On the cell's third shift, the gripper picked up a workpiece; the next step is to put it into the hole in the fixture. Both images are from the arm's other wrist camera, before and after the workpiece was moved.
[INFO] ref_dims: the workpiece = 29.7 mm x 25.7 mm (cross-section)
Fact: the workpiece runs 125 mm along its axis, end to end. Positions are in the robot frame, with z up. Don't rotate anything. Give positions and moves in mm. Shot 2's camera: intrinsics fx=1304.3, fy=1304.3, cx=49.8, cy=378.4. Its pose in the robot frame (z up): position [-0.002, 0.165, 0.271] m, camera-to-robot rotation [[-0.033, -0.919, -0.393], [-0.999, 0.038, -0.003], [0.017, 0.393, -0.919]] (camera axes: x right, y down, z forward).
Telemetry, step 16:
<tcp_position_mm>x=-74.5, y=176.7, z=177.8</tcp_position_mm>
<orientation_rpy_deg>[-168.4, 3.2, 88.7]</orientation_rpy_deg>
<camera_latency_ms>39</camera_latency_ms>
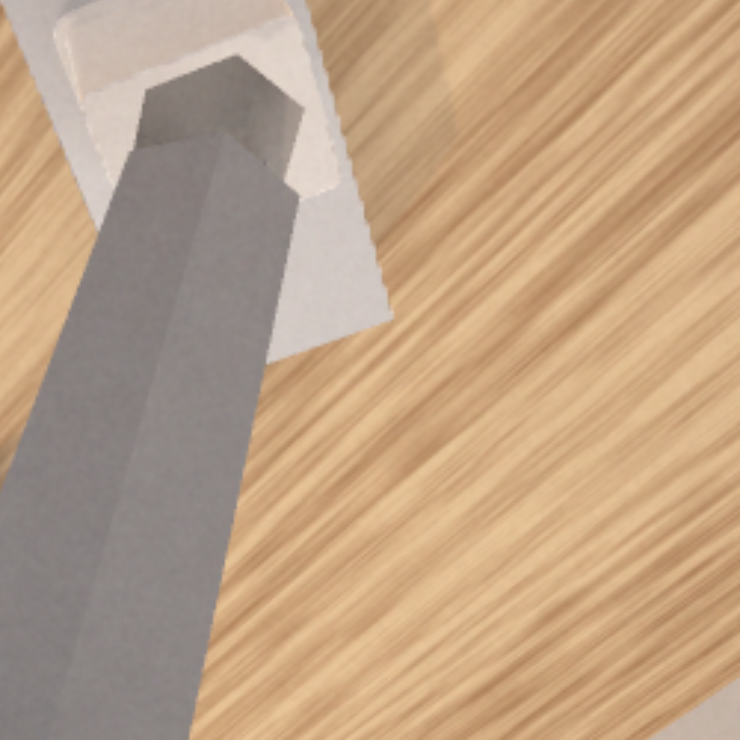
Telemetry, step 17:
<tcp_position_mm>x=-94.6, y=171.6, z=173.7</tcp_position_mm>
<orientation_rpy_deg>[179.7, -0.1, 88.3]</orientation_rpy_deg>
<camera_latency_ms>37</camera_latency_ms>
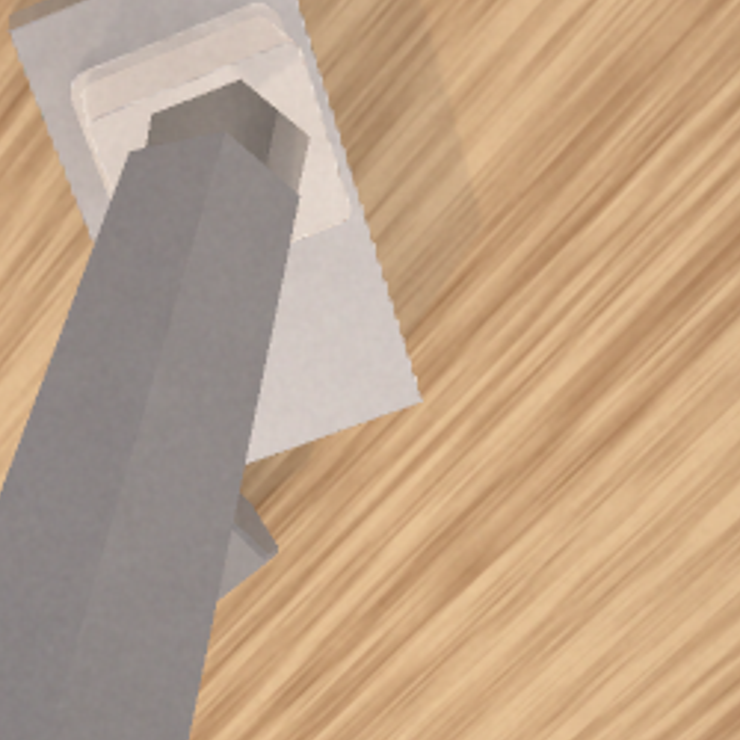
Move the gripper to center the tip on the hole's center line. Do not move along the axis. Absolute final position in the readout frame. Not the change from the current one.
x=-95.0, y=165.7, z=173.7
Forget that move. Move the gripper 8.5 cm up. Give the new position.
x=-94.6, y=171.6, z=258.7
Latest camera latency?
37 ms
